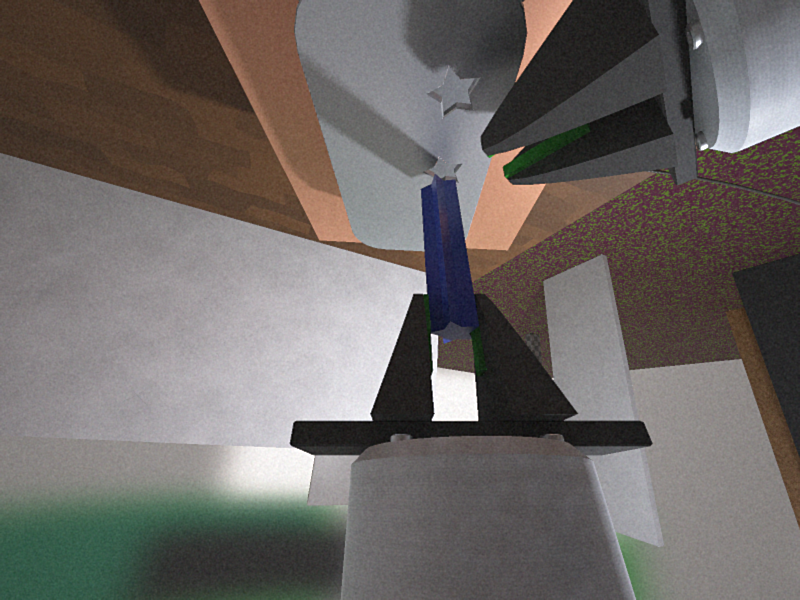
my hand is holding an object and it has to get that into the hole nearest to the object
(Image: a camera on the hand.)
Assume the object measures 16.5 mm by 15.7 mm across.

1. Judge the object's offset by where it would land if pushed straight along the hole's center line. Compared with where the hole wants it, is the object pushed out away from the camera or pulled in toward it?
Pushed out
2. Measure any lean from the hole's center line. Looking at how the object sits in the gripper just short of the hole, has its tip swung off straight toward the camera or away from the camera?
Its tip has swung 11° away from the camera.
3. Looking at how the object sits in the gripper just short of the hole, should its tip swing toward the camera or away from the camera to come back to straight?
Its tip should swing 11° toward the camera.
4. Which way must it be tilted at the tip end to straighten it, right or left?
right
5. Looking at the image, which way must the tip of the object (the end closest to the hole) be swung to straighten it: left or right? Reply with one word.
right
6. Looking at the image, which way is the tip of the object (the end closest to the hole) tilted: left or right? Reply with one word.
left
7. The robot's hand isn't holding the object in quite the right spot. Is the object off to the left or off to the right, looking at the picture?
It's off to the left.
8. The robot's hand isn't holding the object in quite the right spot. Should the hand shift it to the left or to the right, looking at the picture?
It should shift it to the right.
